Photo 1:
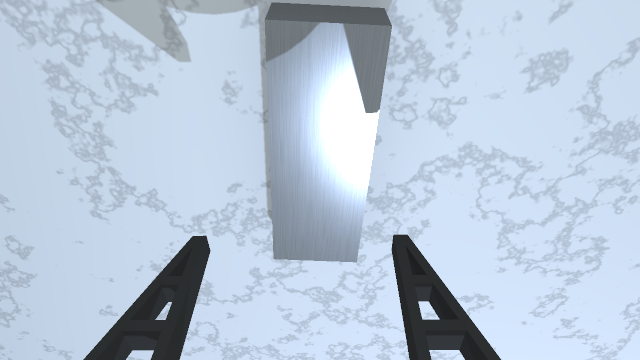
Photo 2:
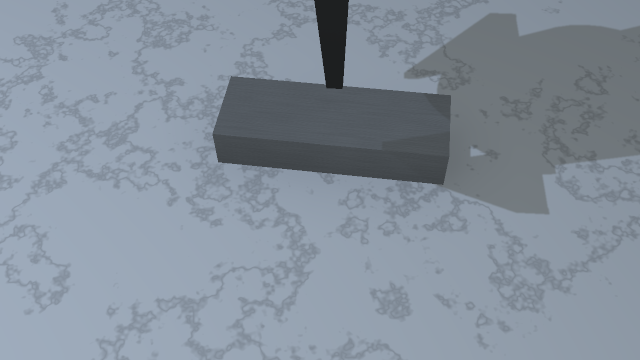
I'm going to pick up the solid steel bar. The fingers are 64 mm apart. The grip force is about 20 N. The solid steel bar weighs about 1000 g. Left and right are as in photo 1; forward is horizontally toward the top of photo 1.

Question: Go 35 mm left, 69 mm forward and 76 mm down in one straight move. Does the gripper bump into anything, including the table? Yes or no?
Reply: Yes
